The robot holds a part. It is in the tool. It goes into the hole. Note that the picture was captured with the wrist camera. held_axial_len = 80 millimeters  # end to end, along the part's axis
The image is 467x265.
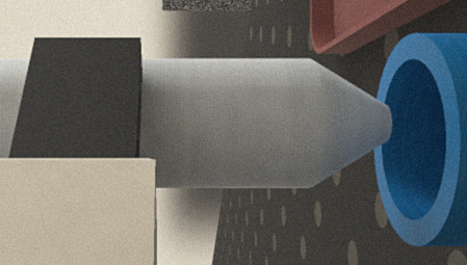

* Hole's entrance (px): [409, 139]
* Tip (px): [385, 123]
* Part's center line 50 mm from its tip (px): [132, 123]
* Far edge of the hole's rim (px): [381, 138]
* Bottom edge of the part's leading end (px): [385, 141]
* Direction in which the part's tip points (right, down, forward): [1.00, 0.00, 0.00]
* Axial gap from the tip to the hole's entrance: 2.9 mm
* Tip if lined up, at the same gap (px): [394, 139]
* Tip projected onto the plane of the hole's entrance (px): [399, 123]
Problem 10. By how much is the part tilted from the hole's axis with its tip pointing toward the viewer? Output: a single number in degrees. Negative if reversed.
0
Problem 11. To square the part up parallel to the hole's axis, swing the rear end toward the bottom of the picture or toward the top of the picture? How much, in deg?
0°
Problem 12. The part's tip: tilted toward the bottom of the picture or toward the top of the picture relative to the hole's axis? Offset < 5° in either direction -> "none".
none
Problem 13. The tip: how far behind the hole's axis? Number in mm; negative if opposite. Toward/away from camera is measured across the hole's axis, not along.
+4.7
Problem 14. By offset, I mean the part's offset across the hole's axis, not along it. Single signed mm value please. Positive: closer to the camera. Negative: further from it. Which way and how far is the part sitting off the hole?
-4.7
